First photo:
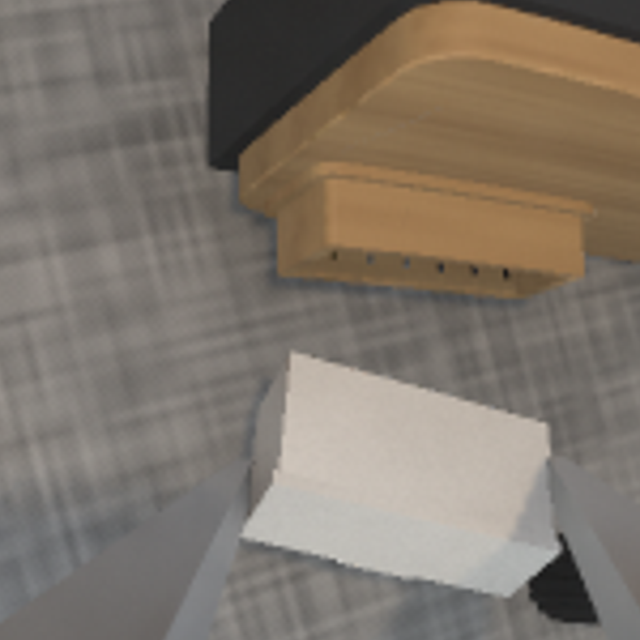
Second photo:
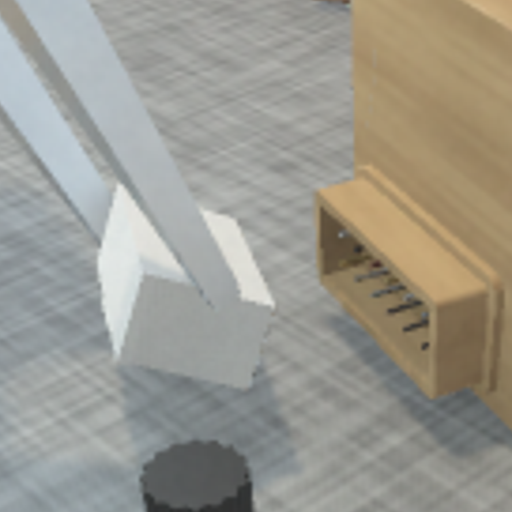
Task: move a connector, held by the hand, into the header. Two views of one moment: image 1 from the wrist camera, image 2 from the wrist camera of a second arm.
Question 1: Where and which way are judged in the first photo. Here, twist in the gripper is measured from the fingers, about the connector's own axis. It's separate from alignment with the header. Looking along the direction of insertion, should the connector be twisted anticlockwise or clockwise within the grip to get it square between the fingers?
anticlockwise
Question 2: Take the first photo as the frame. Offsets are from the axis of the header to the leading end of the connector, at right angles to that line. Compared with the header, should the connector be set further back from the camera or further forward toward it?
Further back
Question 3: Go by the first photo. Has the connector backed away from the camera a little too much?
No
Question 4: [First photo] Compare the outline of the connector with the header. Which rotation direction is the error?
Counterclockwise
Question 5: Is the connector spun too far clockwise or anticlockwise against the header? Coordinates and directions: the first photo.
anticlockwise
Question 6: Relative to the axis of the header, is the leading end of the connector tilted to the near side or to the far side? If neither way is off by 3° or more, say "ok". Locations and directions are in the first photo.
Far side
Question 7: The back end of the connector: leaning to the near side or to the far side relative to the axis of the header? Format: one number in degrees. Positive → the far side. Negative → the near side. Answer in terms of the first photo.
-29
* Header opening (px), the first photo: (434, 275)
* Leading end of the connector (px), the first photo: (403, 414)
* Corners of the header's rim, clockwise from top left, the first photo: (292, 274), (335, 249), (569, 277), (515, 296)
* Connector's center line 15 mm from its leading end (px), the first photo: (401, 504)
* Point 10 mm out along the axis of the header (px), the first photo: (435, 340)
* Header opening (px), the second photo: (371, 291)
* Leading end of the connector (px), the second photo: (241, 299)
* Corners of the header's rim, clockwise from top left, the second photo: (319, 203), (430, 309), (427, 386), (322, 276)
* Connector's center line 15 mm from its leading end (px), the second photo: (155, 277)
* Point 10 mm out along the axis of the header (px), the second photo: (319, 306)
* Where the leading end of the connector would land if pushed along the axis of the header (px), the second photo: (354, 267)
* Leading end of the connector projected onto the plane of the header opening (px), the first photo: (400, 268)
